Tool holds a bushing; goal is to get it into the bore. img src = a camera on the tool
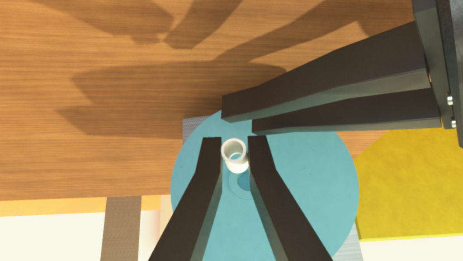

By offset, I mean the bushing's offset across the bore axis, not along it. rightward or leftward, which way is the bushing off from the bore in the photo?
leftward

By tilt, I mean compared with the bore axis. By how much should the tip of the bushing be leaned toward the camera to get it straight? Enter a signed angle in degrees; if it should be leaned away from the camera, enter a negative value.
6°

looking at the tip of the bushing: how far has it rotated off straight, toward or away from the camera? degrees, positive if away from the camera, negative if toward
+6°

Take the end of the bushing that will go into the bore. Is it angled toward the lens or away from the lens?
Away from the lens
